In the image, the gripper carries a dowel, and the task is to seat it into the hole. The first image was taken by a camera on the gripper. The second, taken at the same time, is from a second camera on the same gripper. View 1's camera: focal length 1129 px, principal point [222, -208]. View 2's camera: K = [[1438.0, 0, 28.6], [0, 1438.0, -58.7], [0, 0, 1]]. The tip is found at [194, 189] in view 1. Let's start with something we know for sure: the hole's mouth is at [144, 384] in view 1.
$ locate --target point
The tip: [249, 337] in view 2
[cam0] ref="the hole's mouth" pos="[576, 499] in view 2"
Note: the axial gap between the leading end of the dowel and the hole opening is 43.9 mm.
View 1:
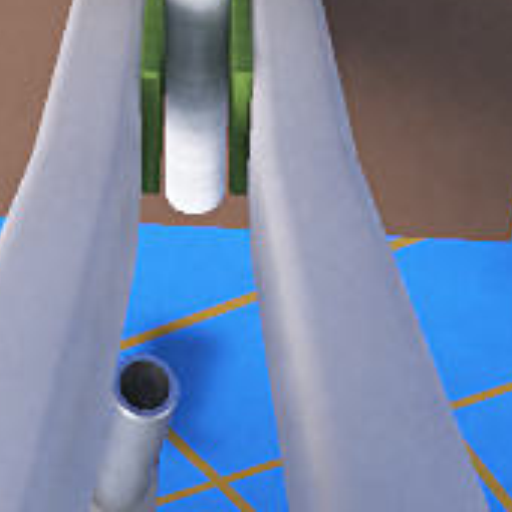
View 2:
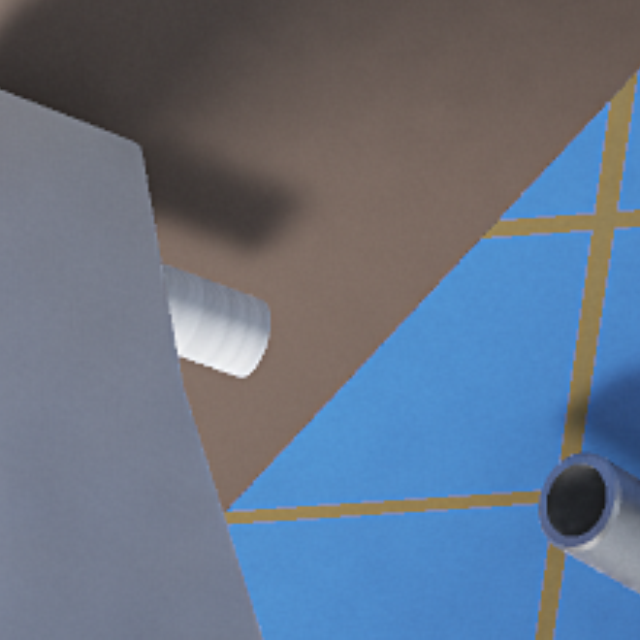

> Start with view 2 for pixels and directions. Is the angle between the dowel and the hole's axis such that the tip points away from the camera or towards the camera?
Towards
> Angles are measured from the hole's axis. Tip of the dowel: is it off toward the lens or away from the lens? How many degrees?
Toward the lens, 6°
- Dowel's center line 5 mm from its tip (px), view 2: [203, 320]
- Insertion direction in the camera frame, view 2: [0.80, 0.51, 0.31]
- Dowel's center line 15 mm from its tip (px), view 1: [196, 102]
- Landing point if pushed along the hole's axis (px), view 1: [134, 394]
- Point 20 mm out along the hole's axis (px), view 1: [170, 298]
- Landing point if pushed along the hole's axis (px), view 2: [570, 520]
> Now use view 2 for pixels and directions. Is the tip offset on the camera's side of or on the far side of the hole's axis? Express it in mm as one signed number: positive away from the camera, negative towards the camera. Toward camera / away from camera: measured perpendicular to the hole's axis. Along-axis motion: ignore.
-1
